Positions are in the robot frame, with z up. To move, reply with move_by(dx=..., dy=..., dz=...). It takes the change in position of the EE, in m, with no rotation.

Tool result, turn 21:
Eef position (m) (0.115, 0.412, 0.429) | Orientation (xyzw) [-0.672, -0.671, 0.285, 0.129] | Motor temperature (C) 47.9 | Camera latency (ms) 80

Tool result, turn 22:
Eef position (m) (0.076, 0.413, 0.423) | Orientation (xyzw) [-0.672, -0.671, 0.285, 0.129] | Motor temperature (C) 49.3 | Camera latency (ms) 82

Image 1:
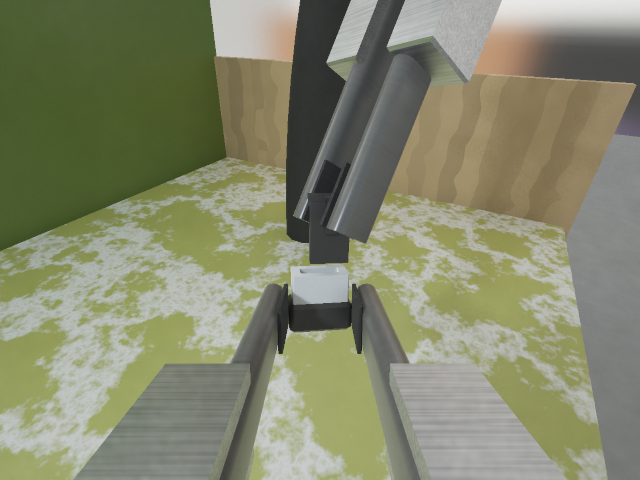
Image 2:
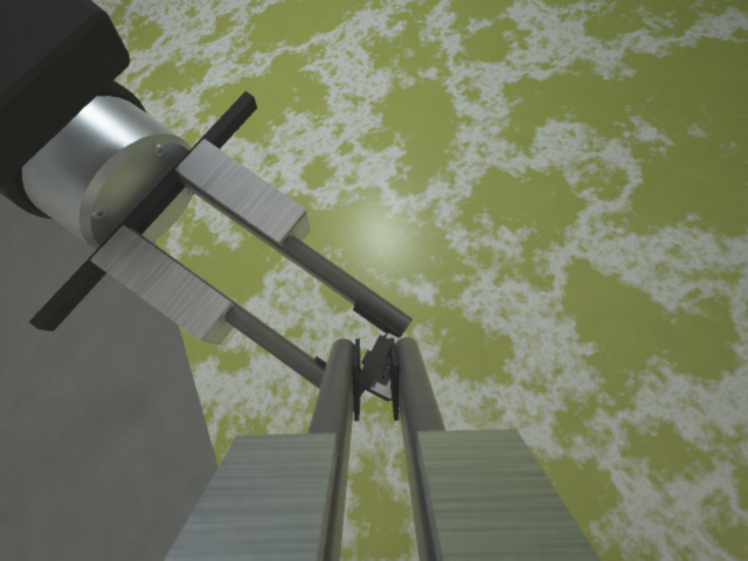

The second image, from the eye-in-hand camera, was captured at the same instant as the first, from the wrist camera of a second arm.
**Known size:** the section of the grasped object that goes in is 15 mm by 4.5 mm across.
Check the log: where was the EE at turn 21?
(0.115, 0.412, 0.429)

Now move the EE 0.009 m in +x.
move_by(dx=0.009, dy=0.000, dz=0.000)
